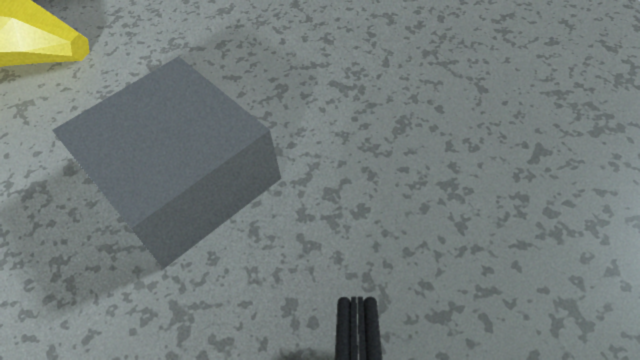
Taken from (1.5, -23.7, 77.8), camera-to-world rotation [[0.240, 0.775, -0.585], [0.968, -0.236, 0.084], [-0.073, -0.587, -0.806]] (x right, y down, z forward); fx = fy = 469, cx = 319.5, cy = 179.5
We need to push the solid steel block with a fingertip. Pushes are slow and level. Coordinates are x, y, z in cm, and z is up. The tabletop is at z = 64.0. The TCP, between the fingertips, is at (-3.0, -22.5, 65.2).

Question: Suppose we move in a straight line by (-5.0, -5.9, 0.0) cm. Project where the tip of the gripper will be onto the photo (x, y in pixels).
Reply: (138, 213)

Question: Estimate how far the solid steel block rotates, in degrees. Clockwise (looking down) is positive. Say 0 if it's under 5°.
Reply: 26

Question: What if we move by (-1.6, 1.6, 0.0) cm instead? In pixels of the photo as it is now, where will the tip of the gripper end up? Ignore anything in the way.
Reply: (394, 246)
